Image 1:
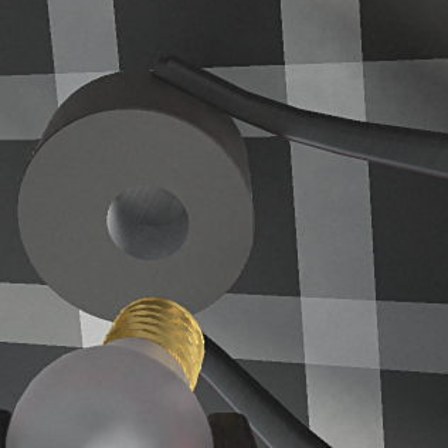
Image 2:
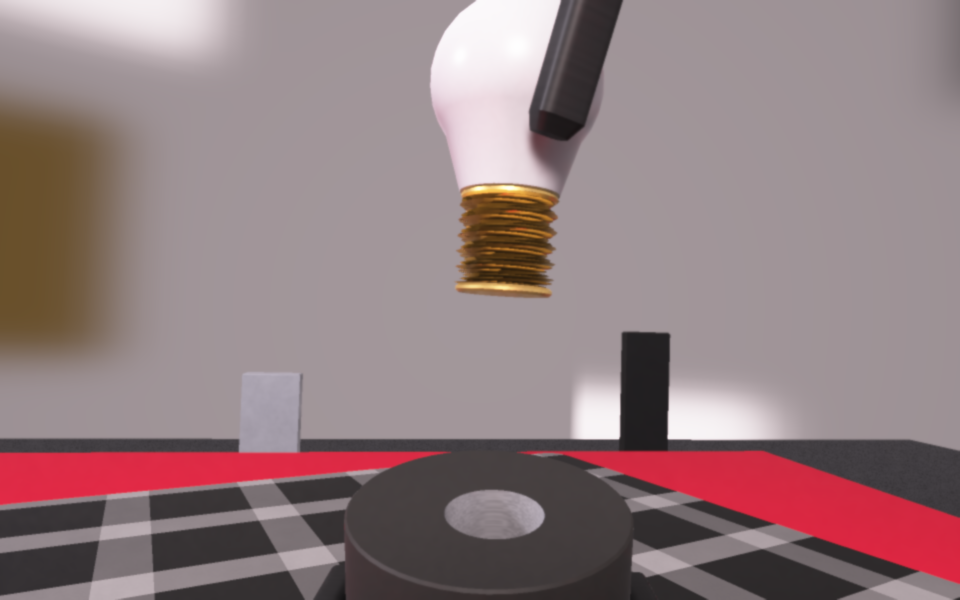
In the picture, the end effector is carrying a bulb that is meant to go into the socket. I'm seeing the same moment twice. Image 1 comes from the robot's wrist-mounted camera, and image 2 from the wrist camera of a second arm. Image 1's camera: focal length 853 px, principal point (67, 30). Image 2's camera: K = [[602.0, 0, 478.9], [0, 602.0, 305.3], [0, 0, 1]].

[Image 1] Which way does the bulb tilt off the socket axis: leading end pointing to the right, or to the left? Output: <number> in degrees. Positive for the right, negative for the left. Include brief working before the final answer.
Leading end at (159, 338)
20 mm back along its center line: (127, 412)
If it were straight, that would be at (149, 432)
The difference has a component of 24.5 px to the left
At about 8.05 px/mm, that's 24.5 / 8.05 = 3.0 mm
Its back end leans asin(3.0 / 20) = 9° that way, so its leading end points to the right
=> 9

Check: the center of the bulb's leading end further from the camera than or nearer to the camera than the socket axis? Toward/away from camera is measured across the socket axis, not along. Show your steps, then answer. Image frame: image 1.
Image 1: leading end at (159, 338), socket at (147, 223)
Image 2: leading end at (503, 294), socket at (494, 512)
Let g be the gap along the axis, d the offset away from image 1's camera, and s the offset to the right in image 1
s ≈ 4.1 mm
In image 1 it looks 16.2 mm out along the axis: 0.46 g + 0.89 d - 0.02 s = 16.2
In image 2 it looks 28.7 mm out along the axis: 0.89 g - 0.15 d - 0.44 s = 28.7
Solving: g = 34.4 mm, d = 0.5 mm
=> Further

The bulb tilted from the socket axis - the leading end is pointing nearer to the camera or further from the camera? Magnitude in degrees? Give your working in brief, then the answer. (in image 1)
If it were straight, the bulb would be seen about 34° from end-on
It's seen about 29° from end-on
Its back end leans 34 - 29 = 5° nearer to the camera, so its leading end points further from the camera
=> Further, 5 degrees
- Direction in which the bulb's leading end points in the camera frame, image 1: [0.30, -0.12, 0.95]
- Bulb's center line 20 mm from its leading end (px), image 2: (512, 152)
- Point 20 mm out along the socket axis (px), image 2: (496, 387)
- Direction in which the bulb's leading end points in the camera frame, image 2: [-0.07, 1.00, -0.03]
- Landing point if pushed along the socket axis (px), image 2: (499, 526)
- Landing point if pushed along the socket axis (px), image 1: (169, 229)
